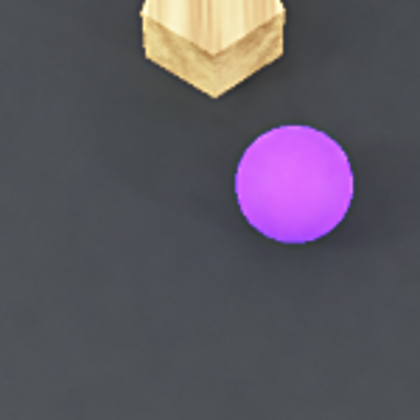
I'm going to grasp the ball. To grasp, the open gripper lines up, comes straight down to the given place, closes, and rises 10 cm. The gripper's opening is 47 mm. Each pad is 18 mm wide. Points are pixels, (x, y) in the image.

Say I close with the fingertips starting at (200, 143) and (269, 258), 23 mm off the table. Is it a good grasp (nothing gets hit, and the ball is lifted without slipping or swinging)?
No.
